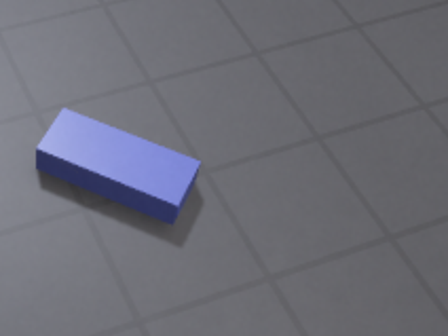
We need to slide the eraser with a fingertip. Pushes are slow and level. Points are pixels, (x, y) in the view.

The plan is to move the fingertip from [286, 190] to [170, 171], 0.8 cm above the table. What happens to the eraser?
It slides along with almost no turn.
